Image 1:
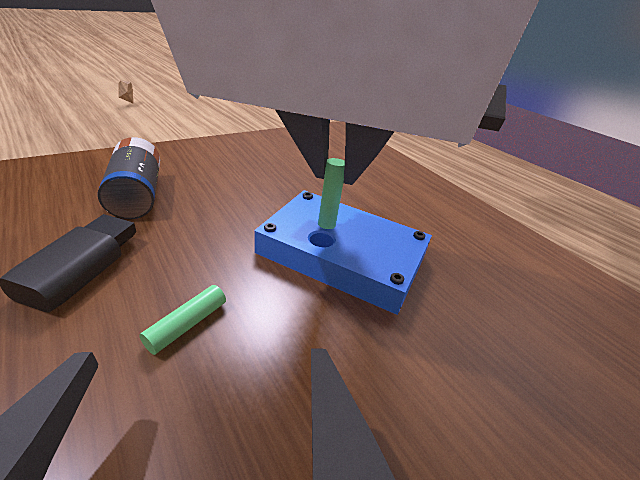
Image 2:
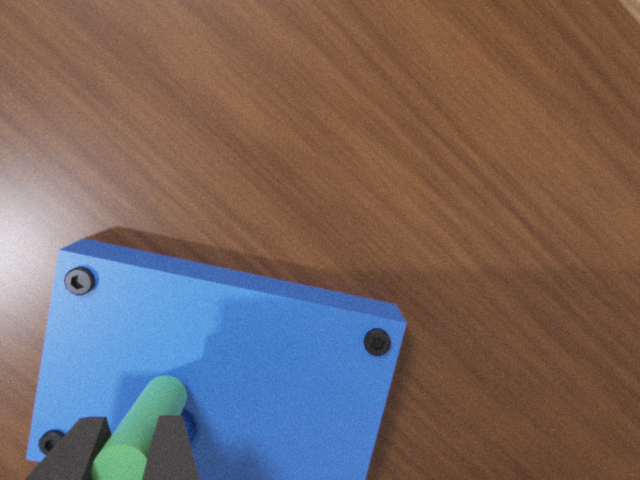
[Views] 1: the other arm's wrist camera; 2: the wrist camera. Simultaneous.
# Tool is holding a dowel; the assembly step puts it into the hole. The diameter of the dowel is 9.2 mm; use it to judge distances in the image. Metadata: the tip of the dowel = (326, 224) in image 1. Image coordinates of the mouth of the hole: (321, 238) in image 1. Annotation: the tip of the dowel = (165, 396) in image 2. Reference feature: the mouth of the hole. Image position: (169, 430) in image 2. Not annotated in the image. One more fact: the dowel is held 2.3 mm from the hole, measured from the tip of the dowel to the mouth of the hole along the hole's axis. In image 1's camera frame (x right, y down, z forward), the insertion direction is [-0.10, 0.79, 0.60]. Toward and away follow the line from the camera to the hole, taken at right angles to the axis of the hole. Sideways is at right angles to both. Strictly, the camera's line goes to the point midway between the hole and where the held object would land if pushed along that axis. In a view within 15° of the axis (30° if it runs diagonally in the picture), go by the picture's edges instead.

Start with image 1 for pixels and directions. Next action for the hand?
Swing the dowel's tail end 4 degrees nearer to the camera, pivoting on its leading end. Move the dowel 1.5 mm to the left and 9.3 mm nearer to the camera. Then push it straight in.
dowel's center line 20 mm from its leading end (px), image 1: (332, 187)
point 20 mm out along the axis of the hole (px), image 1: (326, 203)
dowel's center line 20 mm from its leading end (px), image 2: (141, 436)
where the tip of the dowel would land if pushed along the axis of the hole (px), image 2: (167, 391)
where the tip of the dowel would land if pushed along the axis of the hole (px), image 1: (326, 228)
